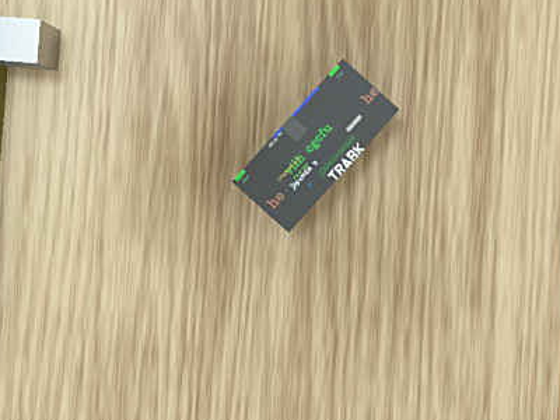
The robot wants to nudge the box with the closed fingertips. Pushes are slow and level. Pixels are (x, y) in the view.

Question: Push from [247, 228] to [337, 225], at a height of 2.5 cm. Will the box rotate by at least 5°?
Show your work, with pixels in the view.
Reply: In the view, it goes mostly right.
The center of mass is at [316, 146].
The push's line passes below the center of mass.
Pushing right, below the center of mass, turns it counterclockwise.
Answer: Yes.
